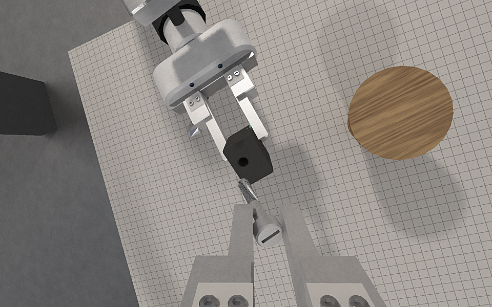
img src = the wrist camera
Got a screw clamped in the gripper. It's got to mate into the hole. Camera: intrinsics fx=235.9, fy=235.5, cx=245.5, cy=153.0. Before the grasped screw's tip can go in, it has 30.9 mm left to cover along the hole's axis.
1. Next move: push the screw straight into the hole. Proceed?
No. Swing the screw's back end 17 degrees to the left and 6 degrees nearer to the camera, pivoting on its leading end. Move the screw 0.9 mm to the left and 4.6 mm nearer to the camera. Then guide it straight in.
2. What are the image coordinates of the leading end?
(242,182)
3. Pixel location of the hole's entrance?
(243,162)
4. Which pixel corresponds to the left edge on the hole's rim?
(238,162)
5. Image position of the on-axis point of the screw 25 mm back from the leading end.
(253,203)
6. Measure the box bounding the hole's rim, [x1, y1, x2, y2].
[238, 158, 248, 167]
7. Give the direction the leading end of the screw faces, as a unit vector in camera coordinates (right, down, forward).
[-0.27, -0.39, 0.88]
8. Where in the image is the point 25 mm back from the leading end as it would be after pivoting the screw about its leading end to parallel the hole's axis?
(241,199)
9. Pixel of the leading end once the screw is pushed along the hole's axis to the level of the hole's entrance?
(244,168)
